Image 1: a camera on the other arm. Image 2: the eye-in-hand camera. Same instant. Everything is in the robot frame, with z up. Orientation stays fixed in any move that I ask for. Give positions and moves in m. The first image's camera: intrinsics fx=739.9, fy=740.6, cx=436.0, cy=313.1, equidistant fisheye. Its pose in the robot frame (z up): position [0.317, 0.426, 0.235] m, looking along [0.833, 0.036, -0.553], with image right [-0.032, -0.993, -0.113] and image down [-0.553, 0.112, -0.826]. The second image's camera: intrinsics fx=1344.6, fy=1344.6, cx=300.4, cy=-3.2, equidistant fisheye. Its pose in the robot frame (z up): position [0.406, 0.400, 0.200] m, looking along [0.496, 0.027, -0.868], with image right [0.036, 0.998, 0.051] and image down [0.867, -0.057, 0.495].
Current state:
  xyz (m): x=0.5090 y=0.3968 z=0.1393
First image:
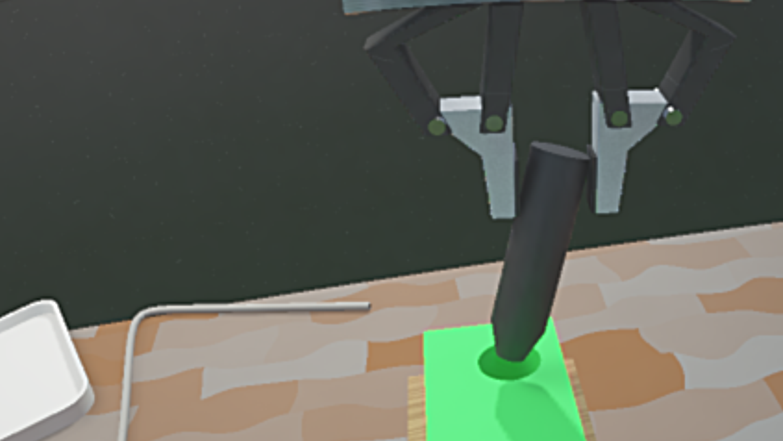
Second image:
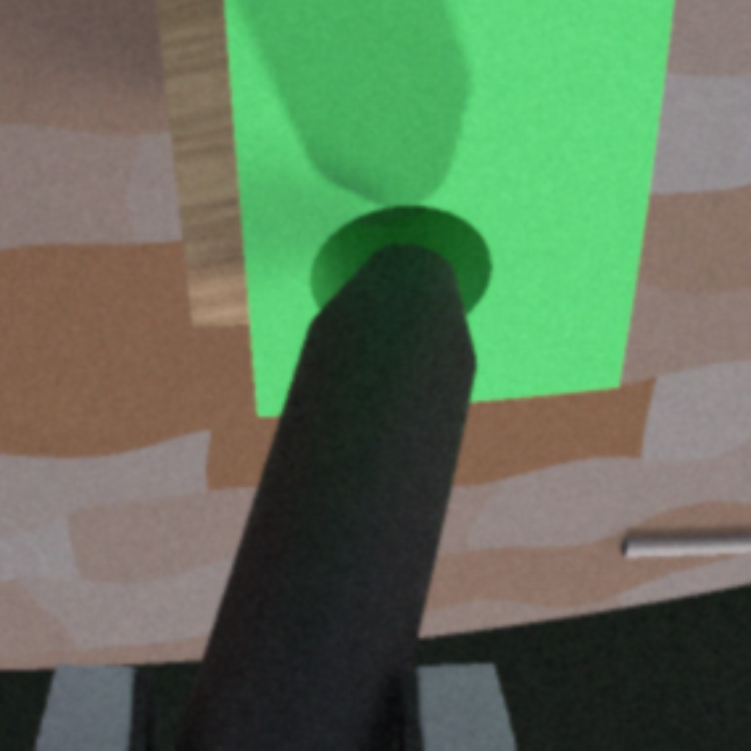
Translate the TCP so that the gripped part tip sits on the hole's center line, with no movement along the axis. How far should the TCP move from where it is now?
x=0.0078 y=-0.0001 z=0.0000
